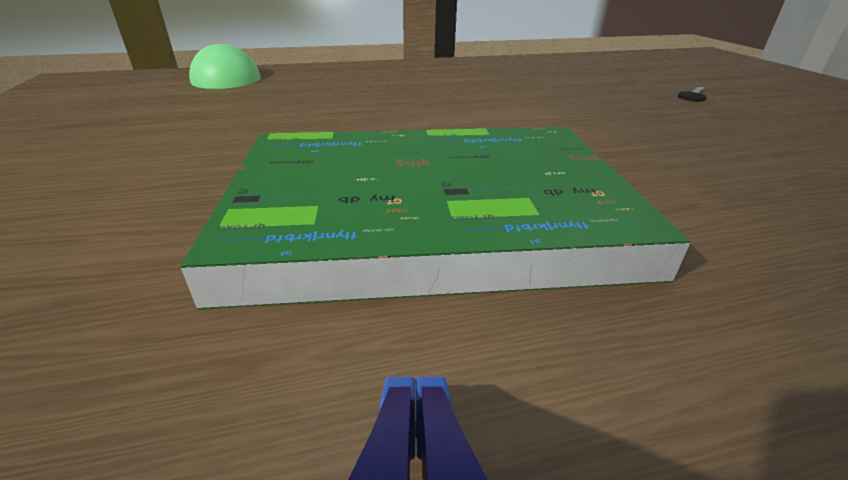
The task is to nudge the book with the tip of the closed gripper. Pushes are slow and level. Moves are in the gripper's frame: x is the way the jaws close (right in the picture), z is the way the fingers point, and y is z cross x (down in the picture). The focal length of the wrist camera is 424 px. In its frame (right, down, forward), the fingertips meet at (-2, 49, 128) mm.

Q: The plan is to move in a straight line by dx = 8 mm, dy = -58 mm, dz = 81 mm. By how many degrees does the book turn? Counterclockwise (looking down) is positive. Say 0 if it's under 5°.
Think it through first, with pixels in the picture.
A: The push goes from (415, 403) to (430, 225).
In the picture, it goes mostly up.
The center of mass is at (429, 194).
The push's line passes through the center of mass.
Pushing up, through the center of mass, slides it with almost no turn.
Answer: 0
